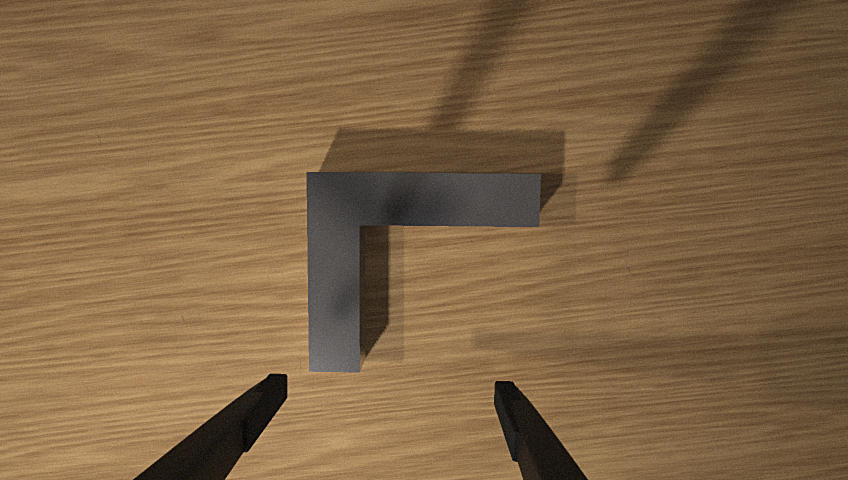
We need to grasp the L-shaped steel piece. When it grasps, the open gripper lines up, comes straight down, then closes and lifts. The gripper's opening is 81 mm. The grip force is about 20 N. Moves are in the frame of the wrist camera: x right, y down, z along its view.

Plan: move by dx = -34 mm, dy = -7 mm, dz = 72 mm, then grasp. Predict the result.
It swings in the fingers, since they grip too far from its center of mass.

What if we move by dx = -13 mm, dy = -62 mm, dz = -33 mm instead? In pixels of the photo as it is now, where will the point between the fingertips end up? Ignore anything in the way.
(341, 228)
